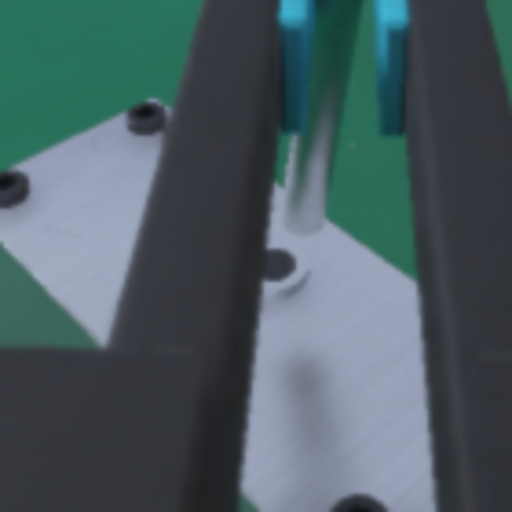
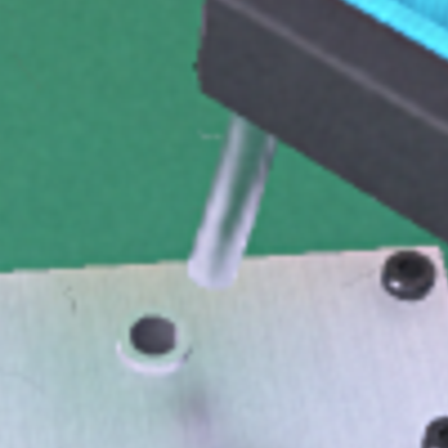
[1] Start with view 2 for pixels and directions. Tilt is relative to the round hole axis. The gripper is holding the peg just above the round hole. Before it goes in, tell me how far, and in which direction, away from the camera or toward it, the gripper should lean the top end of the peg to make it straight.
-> 4 degrees, toward the camera
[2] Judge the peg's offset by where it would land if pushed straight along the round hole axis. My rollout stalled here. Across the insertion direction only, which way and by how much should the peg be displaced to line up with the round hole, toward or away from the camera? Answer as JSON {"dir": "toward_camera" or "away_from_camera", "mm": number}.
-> {"dir": "toward_camera", "mm": 1}
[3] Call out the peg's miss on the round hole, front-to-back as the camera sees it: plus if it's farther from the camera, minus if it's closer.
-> +1 mm
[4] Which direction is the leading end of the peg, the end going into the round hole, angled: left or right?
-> left
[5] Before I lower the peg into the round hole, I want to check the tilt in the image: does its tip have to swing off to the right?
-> Yes
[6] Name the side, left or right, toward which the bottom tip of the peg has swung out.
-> left
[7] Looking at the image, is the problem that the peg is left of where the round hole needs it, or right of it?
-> It's right of it.
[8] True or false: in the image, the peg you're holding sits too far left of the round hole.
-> False
